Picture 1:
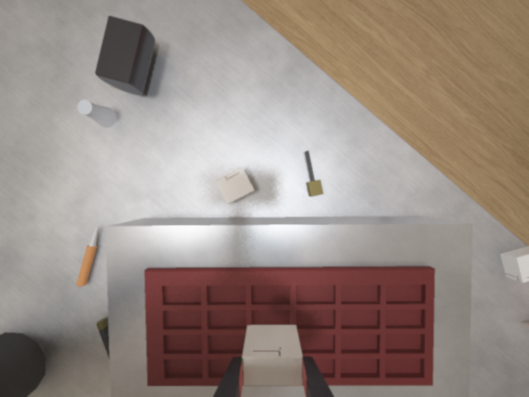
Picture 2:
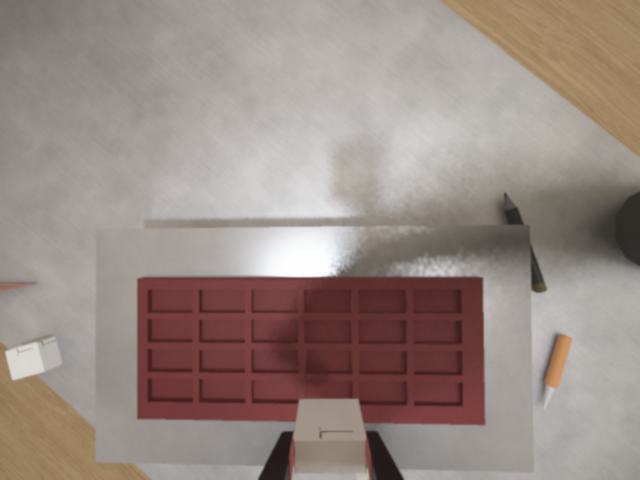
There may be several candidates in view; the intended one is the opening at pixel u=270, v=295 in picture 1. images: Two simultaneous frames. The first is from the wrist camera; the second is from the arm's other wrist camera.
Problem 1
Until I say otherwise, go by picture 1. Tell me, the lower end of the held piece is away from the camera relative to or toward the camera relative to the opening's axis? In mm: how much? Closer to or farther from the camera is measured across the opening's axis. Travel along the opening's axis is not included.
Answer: 10 mm away
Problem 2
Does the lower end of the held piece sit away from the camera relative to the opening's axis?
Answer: yes
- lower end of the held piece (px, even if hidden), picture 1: [271, 336]
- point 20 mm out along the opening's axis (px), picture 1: [271, 308]
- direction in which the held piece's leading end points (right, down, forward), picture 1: [0.02, -0.01, 1.00]
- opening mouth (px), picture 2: [328, 392]
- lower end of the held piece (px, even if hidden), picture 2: [329, 412]
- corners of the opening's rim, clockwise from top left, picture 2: [304, 380], [352, 380], [352, 404], [305, 404]
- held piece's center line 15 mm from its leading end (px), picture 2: [329, 434]
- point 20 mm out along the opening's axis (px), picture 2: [328, 412]
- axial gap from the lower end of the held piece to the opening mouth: 34 mm
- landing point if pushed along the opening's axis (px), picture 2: [329, 378]
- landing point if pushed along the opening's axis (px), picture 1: [270, 306]
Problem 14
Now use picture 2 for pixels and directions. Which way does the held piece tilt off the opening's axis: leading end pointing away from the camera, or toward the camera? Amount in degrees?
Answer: 1° toward
